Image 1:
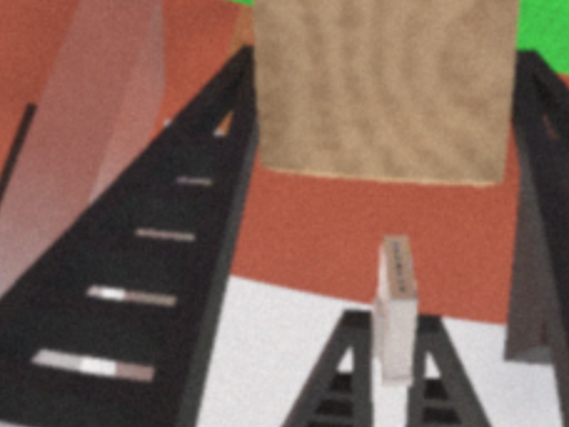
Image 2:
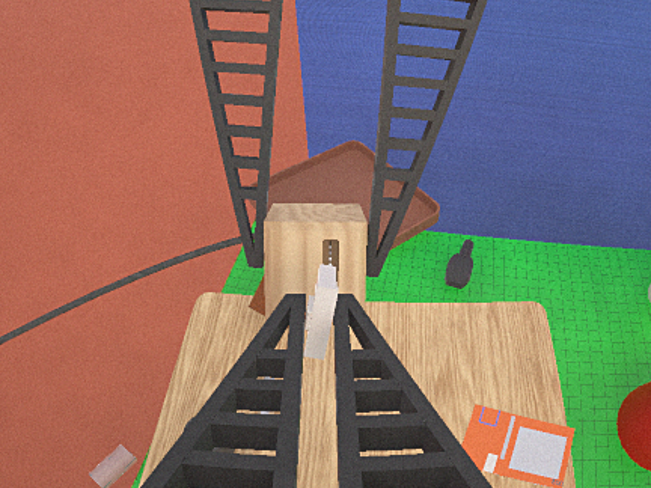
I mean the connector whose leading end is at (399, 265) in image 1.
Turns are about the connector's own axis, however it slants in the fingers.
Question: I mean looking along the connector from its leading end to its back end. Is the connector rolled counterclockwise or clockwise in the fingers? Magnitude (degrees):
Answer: Counterclockwise, 10°
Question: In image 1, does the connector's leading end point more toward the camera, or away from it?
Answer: Toward
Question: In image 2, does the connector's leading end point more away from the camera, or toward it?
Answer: Away
